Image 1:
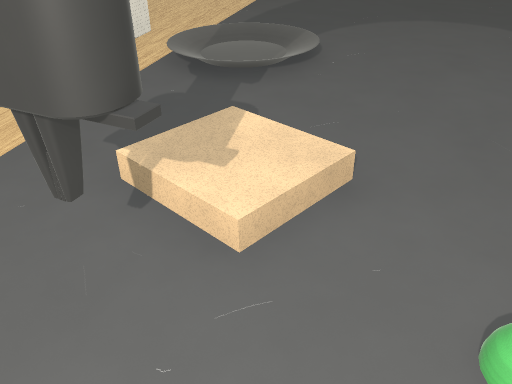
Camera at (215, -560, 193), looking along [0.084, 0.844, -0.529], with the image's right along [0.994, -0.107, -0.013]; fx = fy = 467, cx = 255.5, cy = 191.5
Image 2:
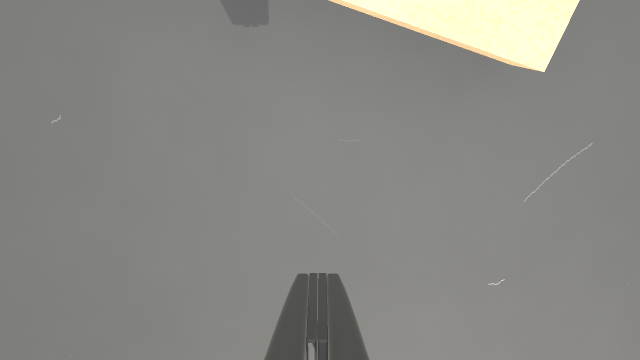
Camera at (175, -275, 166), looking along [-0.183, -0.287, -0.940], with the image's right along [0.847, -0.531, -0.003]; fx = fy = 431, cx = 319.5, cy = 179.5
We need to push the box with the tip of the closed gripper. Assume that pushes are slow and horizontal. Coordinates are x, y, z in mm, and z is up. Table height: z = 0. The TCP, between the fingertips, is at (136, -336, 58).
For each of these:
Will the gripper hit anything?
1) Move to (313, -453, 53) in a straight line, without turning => No.
